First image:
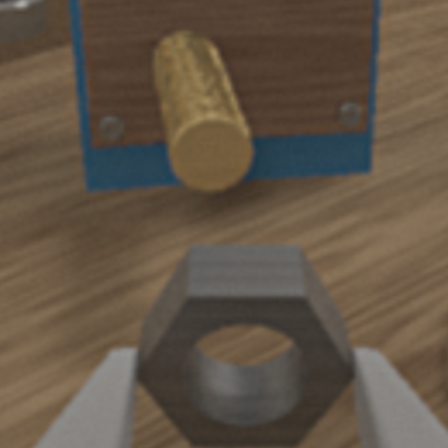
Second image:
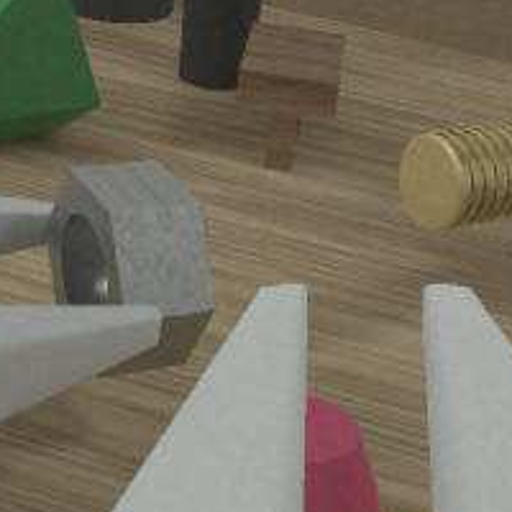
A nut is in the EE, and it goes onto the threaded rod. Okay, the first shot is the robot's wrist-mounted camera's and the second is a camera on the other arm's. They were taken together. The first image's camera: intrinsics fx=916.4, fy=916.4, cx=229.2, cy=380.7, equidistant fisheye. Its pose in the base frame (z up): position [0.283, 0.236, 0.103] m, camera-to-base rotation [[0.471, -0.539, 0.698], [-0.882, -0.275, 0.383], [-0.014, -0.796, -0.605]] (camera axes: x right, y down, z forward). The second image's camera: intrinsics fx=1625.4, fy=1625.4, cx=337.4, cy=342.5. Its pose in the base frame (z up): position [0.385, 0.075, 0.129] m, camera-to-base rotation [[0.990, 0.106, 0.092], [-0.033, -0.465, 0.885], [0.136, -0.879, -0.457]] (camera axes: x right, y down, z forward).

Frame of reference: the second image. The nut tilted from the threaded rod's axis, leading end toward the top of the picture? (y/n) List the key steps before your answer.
Leading end at (172, 262)
10 mm back along its center line: (107, 270)
If it were straight, that would be at (111, 273)
The difference has a component of 3.2 px toward the top of the picture
At about 7.15 px/mm, that's 3.2 / 7.15 = 0.4 mm
Its back end leans asin(0.4 / 10) = 2° that way, so its leading end points toward the bottom of the picture
Answer: No

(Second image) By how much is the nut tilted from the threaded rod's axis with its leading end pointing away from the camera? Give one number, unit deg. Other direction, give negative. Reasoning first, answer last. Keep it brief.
Leading end at (172, 262)
10 mm back along its center line: (107, 270)
If it were straight, that would be at (111, 273)
The difference has a component of 4.0 px further from the camera
At about 3.44 px/mm, that's 4.0 / 3.44 = 1.2 mm
Its back end leans asin(1.2 / 10) = 7° that way, so its leading end points nearer to the camera
Answer: -7

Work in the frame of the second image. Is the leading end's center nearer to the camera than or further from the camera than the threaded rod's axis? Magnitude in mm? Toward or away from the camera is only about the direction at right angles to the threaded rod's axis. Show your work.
The second image: leading end at (172, 262), threaded rod at (428, 183)
The first image: leading end at (244, 319), threaded rod at (211, 154)
Let g be the gap along the axis, d the offset away from the second image's camera, and s the offset downward in the second image
s ≈ 5.2 mm
In the second image it looks 38.0 mm out along the axis: 0.77 g + 0.64 d - 0.01 s = 38.0
In the first image it looks -1.8 mm across the axis (right is positive): -0.96 d + 0.28 s = -1.8
Solving: g = 46.6 mm, d = 3.4 mm
Answer: 3.4 mm further
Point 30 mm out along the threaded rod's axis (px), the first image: (232, 228)
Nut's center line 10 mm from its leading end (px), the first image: (245, 361)
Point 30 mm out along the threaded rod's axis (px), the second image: (274, 208)
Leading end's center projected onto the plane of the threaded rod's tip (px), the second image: (420, 217)
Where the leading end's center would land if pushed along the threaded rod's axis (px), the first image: (210, 184)

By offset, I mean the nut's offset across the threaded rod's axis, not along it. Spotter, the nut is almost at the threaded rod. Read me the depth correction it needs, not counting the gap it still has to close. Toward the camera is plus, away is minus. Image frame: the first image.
+6.0 mm

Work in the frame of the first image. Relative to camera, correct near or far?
Near

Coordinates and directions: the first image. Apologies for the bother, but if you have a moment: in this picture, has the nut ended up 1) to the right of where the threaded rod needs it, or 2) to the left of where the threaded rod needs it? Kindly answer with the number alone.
2

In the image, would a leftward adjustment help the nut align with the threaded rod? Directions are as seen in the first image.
No
